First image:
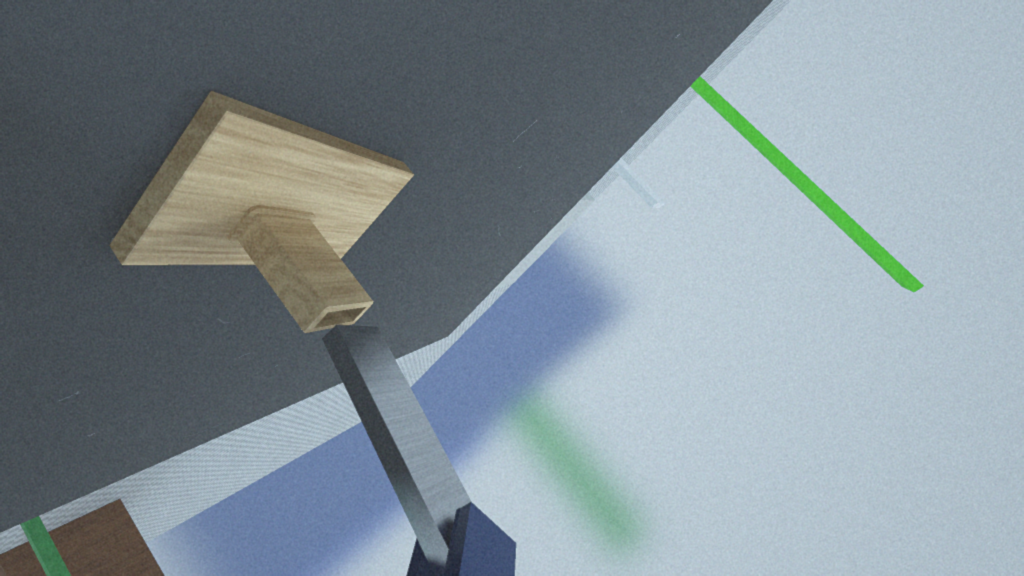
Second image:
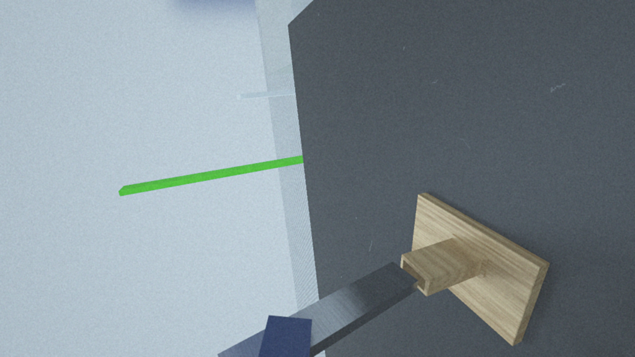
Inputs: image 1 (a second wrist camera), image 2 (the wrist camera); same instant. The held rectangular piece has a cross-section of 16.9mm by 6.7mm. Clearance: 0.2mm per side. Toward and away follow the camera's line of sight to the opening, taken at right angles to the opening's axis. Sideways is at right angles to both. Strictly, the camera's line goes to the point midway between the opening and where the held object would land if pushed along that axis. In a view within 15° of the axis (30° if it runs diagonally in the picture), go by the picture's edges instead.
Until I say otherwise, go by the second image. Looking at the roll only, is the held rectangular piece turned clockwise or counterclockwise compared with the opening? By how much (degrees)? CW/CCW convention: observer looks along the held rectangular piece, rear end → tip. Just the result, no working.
Clockwise, 1°

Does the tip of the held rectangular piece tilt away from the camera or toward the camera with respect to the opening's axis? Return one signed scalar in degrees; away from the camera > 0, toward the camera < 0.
9

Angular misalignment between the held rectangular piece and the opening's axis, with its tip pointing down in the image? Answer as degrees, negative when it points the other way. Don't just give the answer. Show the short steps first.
Tip at (404, 275)
50 mm back along its center line: (325, 321)
If it were straight, that would be at (315, 308)
The difference has a component of 15.6 px down in the image
At about 2.45 px/mm, that's 15.6 / 2.45 = 6.4 mm
Its rear end leans asin(6.4 / 50) = 7° that way, so its tip points up in the image
Answer: -7

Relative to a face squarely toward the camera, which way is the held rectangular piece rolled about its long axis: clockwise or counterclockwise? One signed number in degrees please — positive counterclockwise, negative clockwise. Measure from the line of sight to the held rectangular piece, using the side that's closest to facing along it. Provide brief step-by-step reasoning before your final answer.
Across its tip, its midline runs from (392, 266) to (417, 285)
Square to the camera, that would run from (395, 260) to (413, 290)
So it's rolled about 34° counterclockwise
Answer: 34
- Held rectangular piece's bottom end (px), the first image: (351, 332)
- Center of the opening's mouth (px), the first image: (341, 317)
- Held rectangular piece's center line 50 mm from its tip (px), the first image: (429, 485)
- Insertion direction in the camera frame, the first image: [-0.64, -0.75, 0.18]
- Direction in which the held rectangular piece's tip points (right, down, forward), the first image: [-0.53, -0.77, 0.36]
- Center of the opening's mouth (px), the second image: (413, 274)
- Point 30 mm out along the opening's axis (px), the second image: (363, 293)
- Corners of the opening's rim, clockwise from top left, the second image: (403, 259), (425, 280), (424, 291), (402, 269)
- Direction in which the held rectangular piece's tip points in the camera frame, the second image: [0.83, -0.22, 0.51]
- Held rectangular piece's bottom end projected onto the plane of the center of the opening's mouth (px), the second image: (412, 272)
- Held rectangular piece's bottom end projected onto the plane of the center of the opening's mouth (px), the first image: (341, 318)

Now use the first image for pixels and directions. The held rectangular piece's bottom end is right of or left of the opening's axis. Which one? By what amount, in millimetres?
Left, 0.4 mm
